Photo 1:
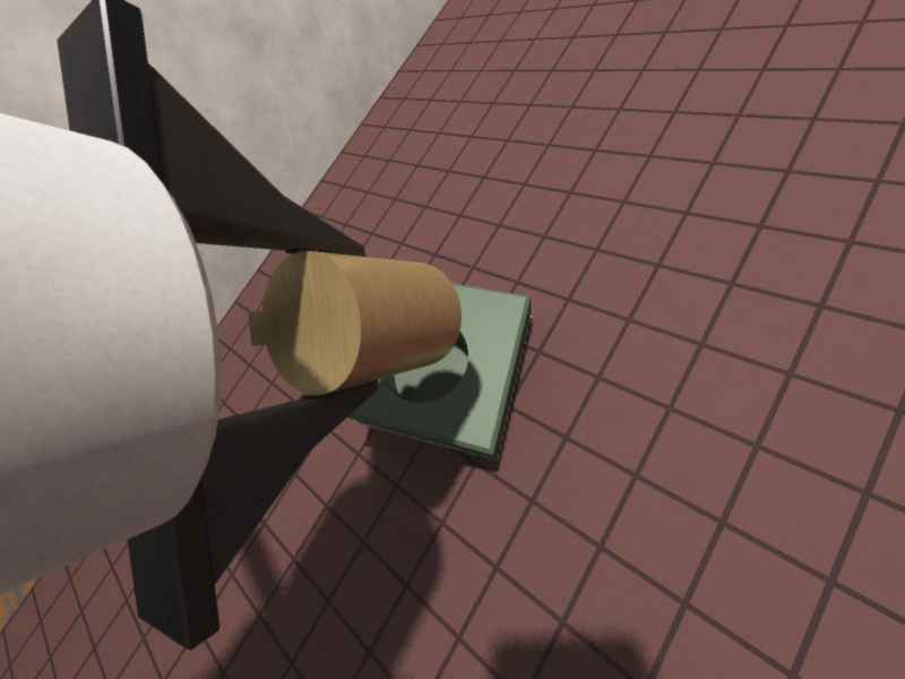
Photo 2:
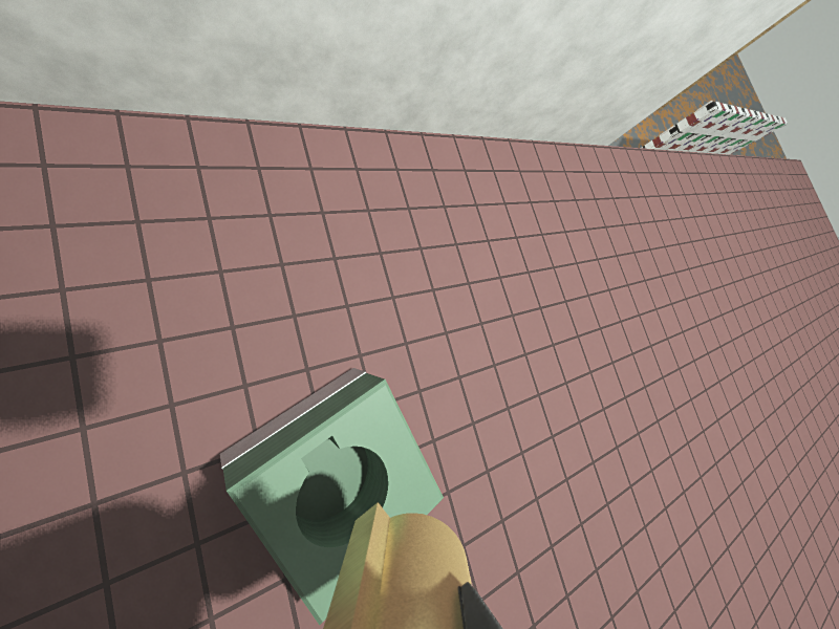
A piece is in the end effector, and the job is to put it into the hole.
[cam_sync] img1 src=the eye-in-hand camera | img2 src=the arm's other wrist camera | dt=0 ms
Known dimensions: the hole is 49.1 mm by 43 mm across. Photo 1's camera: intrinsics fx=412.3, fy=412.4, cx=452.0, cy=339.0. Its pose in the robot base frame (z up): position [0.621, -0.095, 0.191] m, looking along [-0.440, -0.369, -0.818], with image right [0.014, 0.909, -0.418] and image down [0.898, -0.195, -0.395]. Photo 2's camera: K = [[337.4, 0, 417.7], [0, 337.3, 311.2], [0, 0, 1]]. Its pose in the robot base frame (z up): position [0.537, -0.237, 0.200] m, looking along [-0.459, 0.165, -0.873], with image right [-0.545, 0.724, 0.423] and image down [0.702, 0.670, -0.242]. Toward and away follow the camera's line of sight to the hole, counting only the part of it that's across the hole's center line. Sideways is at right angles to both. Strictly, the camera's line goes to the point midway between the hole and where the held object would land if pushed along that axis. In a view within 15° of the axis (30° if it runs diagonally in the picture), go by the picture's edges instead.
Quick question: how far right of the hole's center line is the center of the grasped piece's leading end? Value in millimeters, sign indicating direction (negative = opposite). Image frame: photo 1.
9.1

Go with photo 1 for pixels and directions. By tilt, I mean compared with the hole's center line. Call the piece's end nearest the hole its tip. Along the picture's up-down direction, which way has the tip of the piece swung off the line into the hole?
Upward

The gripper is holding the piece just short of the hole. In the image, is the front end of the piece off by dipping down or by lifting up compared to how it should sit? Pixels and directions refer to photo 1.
up

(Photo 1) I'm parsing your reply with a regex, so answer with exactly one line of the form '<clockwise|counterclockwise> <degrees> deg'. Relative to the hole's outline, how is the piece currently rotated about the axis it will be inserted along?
counterclockwise 11 deg

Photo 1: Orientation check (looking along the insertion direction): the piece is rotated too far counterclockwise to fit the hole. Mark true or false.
True

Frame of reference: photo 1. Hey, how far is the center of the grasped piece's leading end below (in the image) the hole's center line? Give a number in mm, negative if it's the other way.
-0.4

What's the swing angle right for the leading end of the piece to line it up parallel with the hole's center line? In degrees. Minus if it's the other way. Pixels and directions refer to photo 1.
-21
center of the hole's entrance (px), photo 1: [423, 357]
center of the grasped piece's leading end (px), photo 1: [416, 315]
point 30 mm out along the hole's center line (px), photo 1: [404, 333]
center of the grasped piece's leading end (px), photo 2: [412, 567]
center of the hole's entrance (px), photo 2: [345, 495]
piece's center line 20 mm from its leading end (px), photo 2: [411, 621]
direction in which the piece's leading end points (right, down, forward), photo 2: [0.00, 0.00, 1.00]
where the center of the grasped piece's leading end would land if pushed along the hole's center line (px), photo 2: [359, 505]
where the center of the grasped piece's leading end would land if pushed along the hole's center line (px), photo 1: [442, 355]

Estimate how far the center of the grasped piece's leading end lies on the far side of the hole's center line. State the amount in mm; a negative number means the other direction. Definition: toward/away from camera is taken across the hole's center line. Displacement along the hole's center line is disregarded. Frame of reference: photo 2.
9.0
